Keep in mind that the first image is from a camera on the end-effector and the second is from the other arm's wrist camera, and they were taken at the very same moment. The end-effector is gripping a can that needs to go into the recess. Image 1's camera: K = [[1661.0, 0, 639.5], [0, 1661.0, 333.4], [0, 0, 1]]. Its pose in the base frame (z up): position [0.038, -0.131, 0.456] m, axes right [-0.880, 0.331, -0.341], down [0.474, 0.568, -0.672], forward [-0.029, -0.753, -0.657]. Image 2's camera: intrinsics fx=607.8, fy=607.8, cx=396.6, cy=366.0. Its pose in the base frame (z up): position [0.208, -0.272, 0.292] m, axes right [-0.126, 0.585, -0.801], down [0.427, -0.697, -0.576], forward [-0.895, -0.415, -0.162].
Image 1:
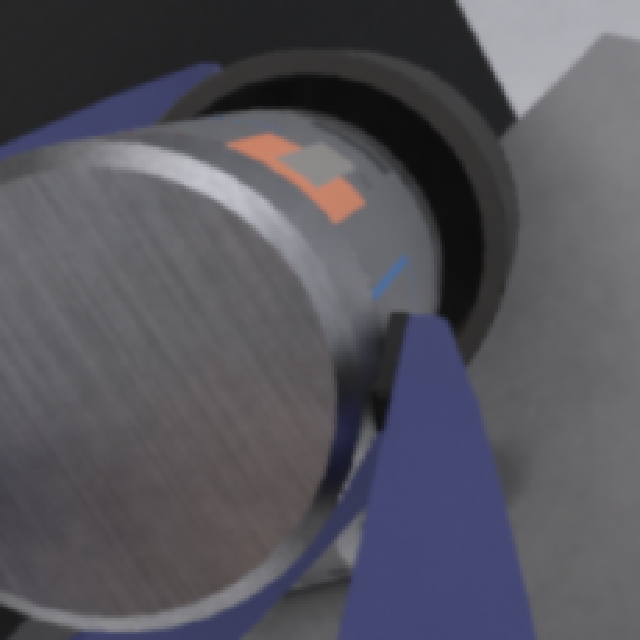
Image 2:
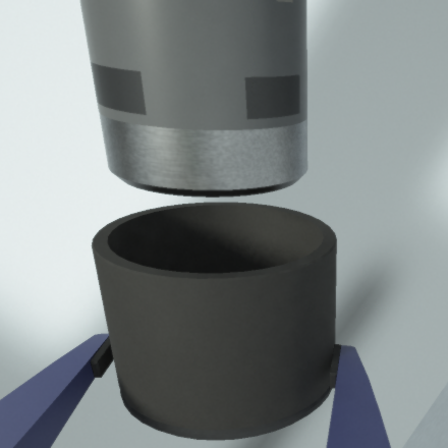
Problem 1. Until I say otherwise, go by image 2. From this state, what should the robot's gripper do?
It's lined up and straight, so guide it straight in.
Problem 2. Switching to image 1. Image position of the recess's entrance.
x=313, y=247
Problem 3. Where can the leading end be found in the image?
x=286, y=266
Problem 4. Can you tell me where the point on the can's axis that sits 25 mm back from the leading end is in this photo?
x=250, y=292
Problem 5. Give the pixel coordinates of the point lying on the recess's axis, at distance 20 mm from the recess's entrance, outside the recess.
x=288, y=264
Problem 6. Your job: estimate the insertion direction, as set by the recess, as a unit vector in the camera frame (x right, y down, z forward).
[-0.03, -0.17, 0.99]
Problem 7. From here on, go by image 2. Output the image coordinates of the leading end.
x=212, y=173
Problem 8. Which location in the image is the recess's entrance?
x=219, y=234
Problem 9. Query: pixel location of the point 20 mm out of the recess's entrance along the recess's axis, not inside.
x=212, y=148
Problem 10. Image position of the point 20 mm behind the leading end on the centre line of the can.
x=204, y=77
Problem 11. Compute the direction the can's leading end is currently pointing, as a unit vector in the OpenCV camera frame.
[-0.07, 0.86, 0.51]
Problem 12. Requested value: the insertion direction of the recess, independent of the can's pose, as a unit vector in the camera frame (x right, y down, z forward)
[-0.07, 0.86, 0.51]
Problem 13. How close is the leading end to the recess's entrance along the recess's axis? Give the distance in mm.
14.8 mm
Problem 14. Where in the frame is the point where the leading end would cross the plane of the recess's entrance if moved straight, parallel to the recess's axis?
x=218, y=236
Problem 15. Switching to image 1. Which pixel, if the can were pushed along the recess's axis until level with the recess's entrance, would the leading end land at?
x=304, y=253
